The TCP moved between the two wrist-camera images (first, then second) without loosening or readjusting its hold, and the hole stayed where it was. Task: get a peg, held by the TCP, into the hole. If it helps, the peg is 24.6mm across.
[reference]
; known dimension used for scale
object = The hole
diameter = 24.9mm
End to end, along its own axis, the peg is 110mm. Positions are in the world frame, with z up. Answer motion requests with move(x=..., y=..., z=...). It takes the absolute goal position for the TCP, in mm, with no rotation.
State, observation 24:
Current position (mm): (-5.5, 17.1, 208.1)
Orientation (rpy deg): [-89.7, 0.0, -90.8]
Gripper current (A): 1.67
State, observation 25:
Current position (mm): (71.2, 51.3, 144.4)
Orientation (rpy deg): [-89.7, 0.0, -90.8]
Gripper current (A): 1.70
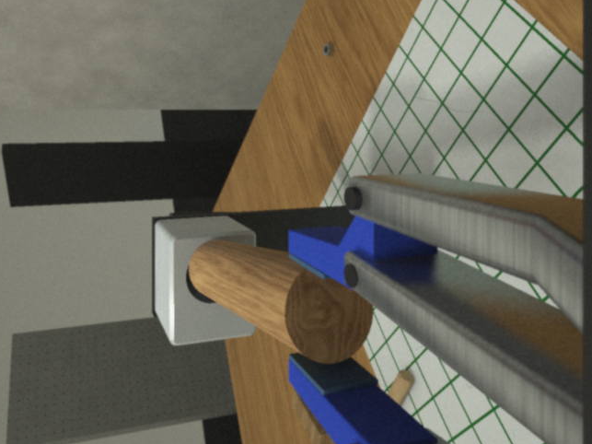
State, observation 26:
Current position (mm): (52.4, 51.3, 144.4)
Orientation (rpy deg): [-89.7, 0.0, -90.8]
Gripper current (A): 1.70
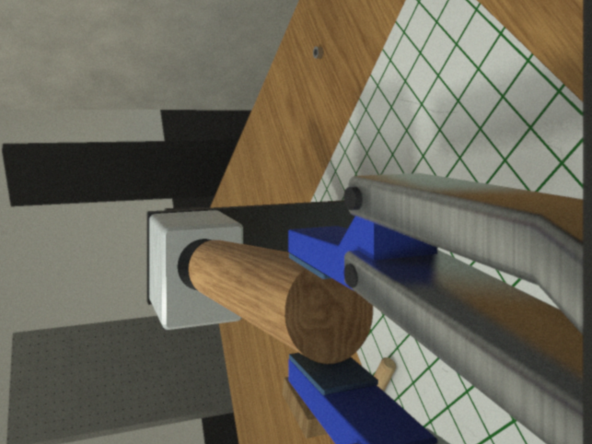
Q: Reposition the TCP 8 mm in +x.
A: move(x=60.4, y=51.3, z=144.4)

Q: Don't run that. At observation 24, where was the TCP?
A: (-5.5, 17.1, 208.1)
